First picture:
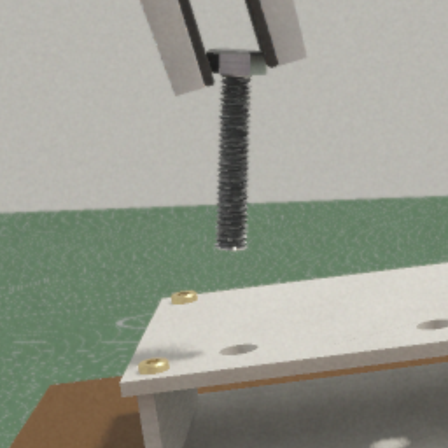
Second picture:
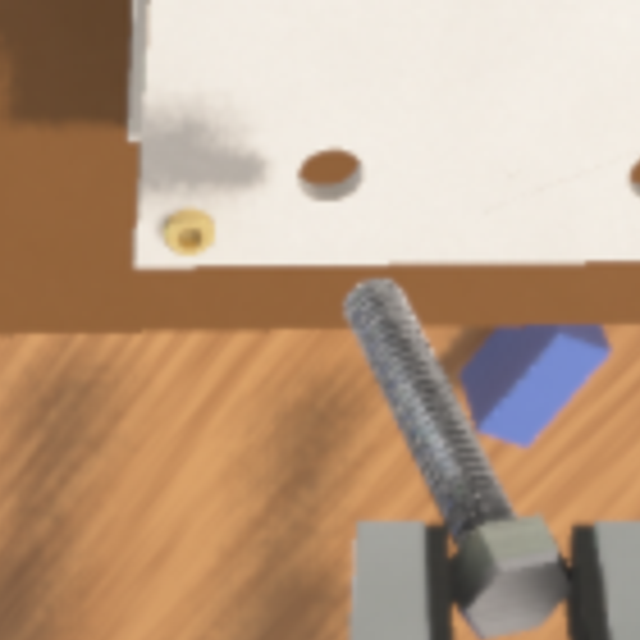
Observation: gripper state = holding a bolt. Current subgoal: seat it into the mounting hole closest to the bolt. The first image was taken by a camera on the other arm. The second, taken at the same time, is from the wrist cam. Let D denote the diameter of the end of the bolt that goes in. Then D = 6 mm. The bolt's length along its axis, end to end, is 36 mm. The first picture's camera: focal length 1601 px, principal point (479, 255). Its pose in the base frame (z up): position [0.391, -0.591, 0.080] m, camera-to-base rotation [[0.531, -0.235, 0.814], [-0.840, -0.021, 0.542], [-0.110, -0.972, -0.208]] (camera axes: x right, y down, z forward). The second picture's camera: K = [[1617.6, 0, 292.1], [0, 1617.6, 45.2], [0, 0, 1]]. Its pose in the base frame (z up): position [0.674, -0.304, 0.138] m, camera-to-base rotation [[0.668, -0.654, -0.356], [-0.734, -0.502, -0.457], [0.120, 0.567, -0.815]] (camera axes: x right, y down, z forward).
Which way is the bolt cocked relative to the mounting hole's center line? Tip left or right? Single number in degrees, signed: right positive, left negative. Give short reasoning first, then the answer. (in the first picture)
Tip at (230, 248)
30 mm back along its center line: (235, 84)
If it were straight, that would be at (206, 85)
The difference has a component of 28.8 px right
At about 5.61 px/mm, that's 28.8 / 5.61 = 5.1 mm
Its rear end leans asin(5.1 / 30) = 10° that way, so its tip points left
Answer: -10
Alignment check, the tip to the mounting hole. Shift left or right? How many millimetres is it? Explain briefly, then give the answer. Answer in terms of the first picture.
Tip at (230, 248), mounting hole at (238, 349)
Gap along the axis ≈ 19.2 mm
Pushed straight in, it lands at (245, 348)
Its miss has a component of 7.2 px right
Scale that way ≈ 5.44 px/mm
Offset = 7.2 / 5.44 = 1.3 mm
Answer: Left, 1.3 mm
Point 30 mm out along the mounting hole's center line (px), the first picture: (215, 191)
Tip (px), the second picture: (371, 299)
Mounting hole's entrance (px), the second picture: (330, 175)
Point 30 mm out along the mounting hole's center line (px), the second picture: (376, 382)
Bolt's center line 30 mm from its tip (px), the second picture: (490, 540)
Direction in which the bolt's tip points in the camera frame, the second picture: [-0.29, -0.54, 0.79]
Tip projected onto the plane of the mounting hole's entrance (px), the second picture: (342, 174)
